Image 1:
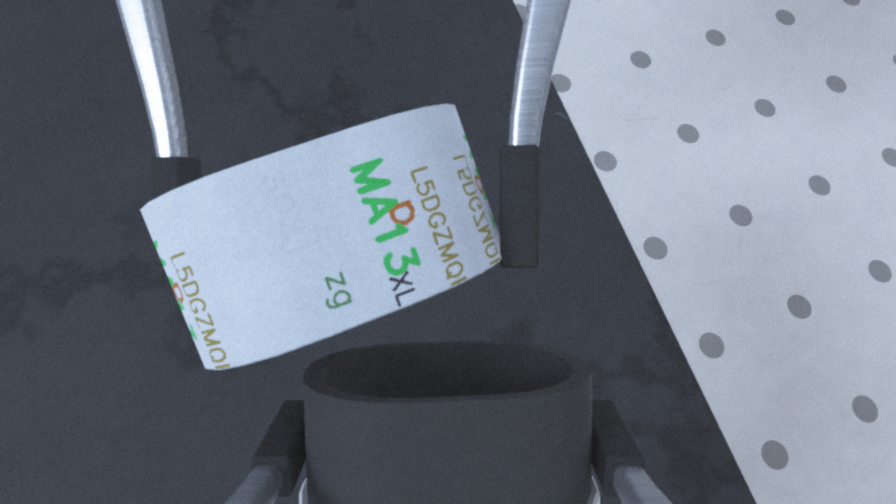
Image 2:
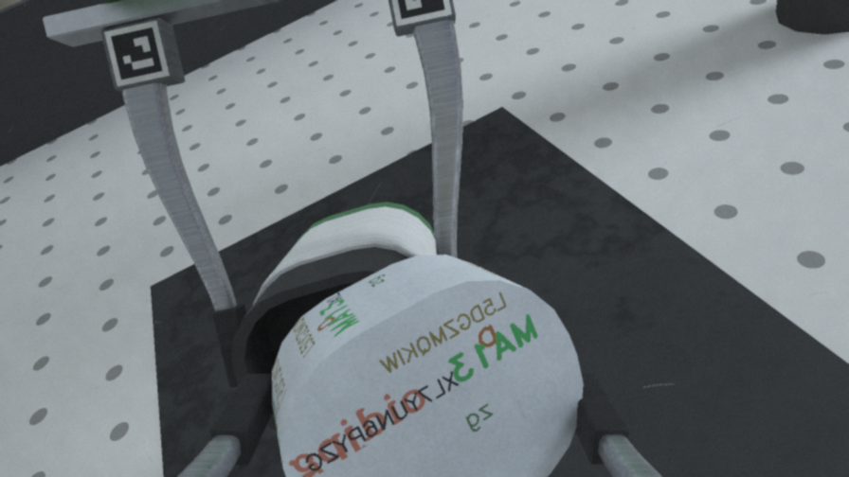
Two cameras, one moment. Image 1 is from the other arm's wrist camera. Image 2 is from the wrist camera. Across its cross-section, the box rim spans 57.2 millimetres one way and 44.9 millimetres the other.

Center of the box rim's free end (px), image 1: (447, 366)
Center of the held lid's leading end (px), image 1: (359, 303)
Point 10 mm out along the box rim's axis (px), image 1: (446, 317)
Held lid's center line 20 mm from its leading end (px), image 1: (324, 209)
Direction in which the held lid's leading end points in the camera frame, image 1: [0.33, 0.94, 0.11]
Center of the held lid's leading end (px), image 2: (401, 368)
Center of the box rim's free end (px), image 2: (339, 359)
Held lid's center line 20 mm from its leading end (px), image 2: (428, 401)
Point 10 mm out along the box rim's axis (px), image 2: (334, 377)
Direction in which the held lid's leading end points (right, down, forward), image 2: [-0.31, -0.14, 0.94]
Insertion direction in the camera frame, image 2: [-0.01, -0.24, 0.97]
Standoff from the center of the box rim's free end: 13.3 mm
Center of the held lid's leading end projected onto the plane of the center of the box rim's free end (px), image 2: (403, 345)
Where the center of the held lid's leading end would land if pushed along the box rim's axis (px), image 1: (361, 368)
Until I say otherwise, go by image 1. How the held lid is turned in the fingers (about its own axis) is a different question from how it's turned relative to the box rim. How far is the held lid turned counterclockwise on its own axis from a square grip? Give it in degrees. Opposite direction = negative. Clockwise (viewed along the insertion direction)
+25
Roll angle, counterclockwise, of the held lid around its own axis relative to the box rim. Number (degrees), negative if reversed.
+7
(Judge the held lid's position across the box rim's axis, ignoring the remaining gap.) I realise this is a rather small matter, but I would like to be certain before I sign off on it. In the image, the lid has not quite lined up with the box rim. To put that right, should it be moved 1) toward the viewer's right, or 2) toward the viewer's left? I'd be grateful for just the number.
1
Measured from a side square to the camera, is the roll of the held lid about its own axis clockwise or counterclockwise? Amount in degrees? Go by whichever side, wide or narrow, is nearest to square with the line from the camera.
1° counterclockwise
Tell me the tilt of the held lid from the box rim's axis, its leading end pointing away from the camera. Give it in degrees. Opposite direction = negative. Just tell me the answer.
0
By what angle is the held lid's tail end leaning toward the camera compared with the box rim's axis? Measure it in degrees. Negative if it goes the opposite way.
0
